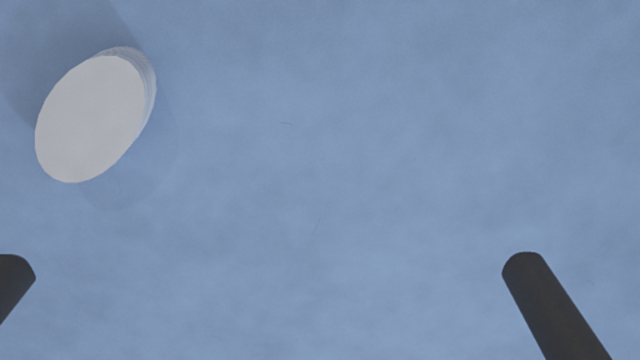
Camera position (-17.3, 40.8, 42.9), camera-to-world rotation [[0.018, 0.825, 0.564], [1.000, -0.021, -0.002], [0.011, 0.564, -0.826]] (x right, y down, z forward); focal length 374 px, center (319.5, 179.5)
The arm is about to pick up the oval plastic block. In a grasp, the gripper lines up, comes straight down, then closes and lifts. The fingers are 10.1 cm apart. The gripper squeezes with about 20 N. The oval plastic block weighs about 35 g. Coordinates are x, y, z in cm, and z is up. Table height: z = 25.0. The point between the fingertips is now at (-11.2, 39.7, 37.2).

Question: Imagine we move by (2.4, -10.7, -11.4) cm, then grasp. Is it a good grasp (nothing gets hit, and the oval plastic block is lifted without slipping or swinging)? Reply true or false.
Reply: true
